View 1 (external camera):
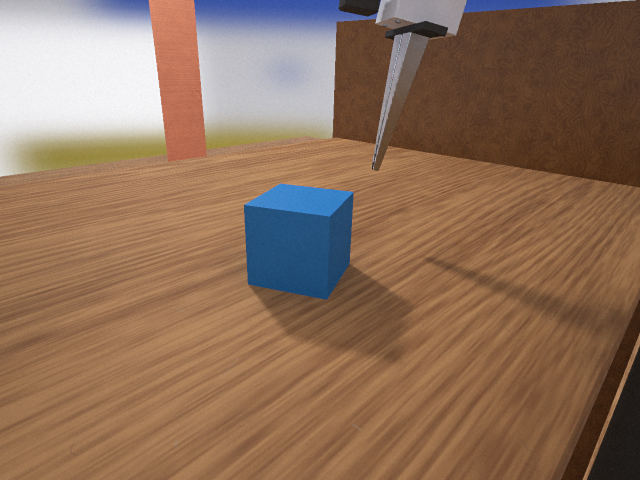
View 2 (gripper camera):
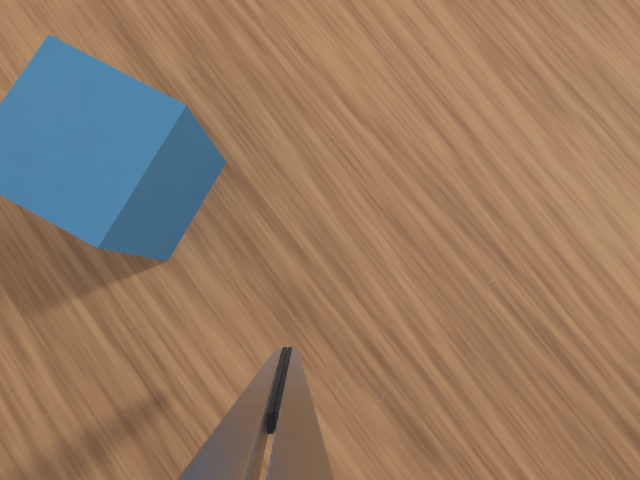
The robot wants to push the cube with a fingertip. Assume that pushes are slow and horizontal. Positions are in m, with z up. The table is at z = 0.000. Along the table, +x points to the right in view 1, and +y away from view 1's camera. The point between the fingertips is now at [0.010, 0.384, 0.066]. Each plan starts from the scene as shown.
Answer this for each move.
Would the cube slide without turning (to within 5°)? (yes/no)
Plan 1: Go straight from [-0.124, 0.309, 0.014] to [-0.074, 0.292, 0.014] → yes
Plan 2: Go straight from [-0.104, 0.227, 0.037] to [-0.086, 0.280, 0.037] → no
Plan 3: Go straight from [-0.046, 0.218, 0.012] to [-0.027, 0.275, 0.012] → no
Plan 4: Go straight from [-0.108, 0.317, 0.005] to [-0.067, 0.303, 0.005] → no
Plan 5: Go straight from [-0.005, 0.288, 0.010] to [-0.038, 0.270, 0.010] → no
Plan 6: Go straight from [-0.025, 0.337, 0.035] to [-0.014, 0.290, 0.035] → no
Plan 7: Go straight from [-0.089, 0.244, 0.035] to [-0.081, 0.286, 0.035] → no
